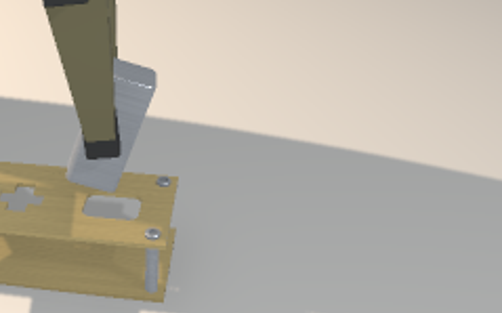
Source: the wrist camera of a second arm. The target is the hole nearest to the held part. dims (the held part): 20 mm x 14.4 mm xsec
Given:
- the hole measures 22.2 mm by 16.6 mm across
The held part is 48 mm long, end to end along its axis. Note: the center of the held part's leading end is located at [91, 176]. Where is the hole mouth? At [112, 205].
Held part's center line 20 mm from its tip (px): [106, 135]
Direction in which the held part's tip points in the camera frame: [-0.31, 0.74, 0.60]
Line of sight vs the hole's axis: 53 degrees
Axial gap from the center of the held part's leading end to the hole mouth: 11 mm
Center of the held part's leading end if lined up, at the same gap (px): [111, 182]
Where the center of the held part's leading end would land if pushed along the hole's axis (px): [92, 199]

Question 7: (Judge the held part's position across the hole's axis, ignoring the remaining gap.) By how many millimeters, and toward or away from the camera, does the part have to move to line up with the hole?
5 mm toward the camera.

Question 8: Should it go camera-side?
Yes.

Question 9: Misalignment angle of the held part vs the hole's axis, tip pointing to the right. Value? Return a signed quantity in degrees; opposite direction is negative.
-18

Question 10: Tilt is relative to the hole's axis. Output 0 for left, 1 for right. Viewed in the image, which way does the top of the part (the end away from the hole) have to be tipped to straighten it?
0

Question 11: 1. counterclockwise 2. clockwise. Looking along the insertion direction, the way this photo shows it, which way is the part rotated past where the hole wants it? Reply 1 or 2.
1

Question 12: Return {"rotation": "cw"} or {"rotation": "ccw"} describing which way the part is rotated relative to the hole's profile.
{"rotation": "ccw"}
